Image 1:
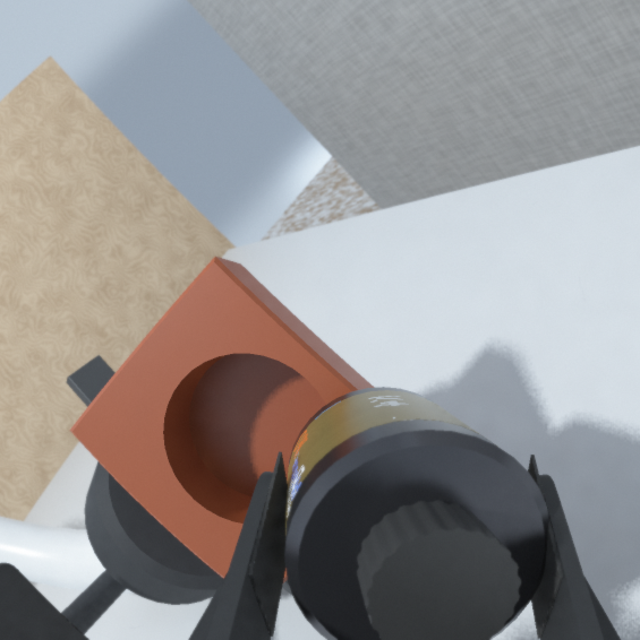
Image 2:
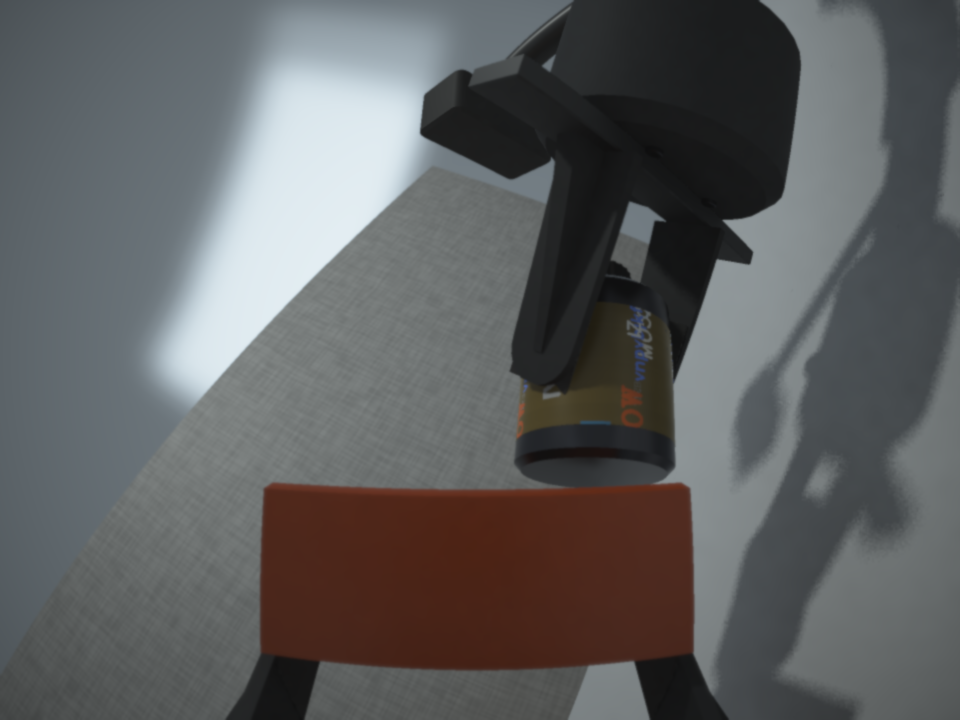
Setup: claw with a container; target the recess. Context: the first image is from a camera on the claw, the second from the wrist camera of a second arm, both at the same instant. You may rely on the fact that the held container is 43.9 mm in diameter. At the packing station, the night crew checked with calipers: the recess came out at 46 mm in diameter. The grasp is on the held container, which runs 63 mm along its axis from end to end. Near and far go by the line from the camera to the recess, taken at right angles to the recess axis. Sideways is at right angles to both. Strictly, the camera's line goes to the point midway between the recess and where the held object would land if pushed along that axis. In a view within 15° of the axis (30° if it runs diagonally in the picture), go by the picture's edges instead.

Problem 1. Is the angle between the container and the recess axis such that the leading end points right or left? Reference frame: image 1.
left

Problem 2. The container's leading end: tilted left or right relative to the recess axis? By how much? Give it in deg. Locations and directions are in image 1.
left, 8°
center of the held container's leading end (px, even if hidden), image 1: [380, 474]
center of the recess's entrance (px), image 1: [247, 442]
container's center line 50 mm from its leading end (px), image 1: [425, 561]
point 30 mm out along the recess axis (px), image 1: [215, 474]
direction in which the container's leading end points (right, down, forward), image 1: [-0.21, 0.13, 0.97]
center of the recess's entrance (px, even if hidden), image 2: [489, 501]
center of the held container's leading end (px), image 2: [594, 475]
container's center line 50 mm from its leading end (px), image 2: [597, 313]
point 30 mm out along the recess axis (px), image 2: [488, 374]
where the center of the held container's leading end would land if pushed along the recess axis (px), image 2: [595, 502]
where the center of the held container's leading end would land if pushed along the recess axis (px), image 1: [380, 466]
